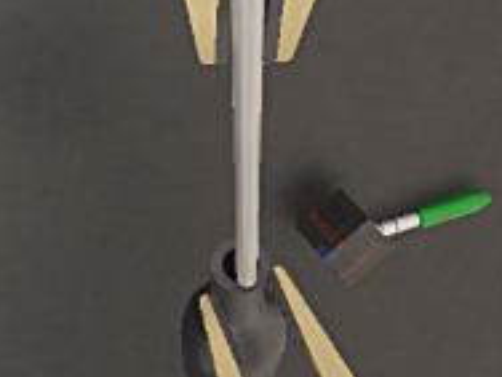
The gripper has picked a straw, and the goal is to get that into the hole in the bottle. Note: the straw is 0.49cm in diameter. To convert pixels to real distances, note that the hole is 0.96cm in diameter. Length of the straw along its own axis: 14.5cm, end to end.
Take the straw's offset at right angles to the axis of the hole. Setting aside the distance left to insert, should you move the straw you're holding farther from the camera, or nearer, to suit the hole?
Farther

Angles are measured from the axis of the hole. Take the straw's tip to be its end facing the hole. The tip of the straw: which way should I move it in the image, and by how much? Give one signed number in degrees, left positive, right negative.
2°

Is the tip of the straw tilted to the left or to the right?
The tip is tilted to the right.

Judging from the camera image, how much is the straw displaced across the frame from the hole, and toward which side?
2 mm toward the right
